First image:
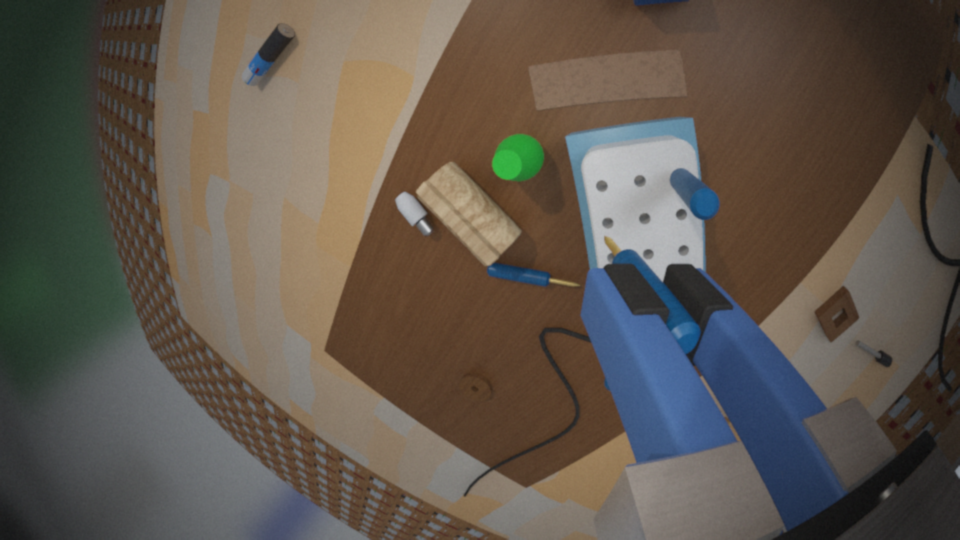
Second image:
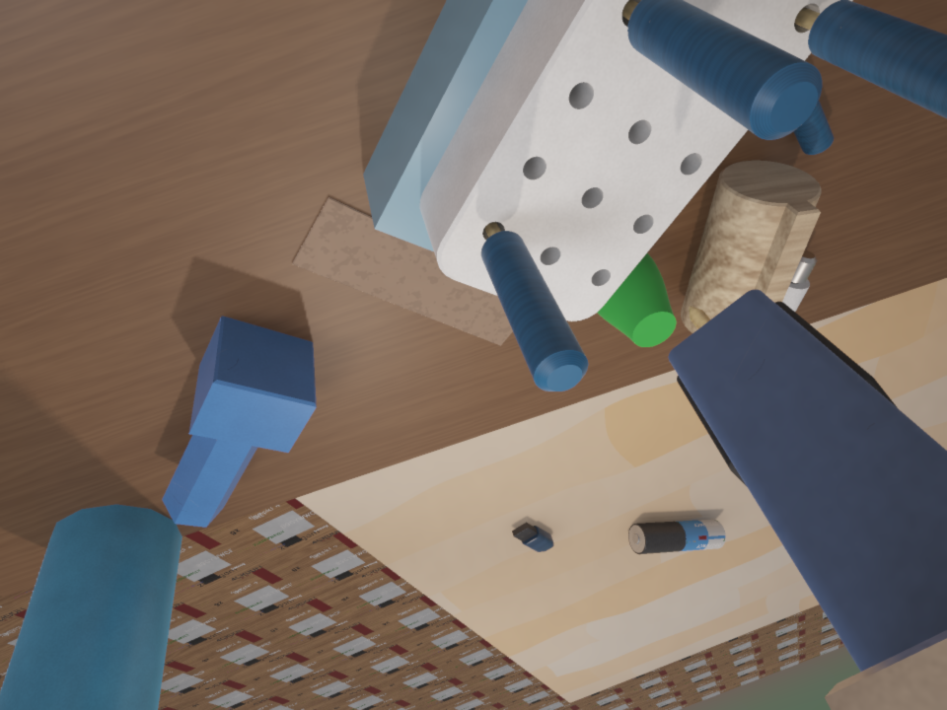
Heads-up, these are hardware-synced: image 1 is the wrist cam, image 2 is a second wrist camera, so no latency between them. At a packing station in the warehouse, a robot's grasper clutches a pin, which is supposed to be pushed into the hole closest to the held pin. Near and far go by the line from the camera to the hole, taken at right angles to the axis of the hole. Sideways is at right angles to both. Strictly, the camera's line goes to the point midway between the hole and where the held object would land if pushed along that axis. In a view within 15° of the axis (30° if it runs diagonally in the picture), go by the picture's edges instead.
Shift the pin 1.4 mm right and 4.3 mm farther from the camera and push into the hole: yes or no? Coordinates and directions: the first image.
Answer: No. Swing the pin's back end 20° left and 3° closer to the camera, pivoting on its leading end. Then make that move, and push it straight in.
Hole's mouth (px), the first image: (607, 223)
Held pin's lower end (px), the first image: (604, 236)
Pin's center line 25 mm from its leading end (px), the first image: (625, 262)
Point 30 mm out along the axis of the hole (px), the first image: (607, 244)
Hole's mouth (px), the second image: (643, 224)
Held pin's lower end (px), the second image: (690, 307)
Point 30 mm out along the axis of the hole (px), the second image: (696, 287)
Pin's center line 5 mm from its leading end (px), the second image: (696, 315)
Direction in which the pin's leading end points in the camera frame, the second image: [0.00, -0.46, 0.89]
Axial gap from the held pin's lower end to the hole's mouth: 32.0 mm
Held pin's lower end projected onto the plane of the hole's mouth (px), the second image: (634, 238)
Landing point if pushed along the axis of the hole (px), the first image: (605, 214)
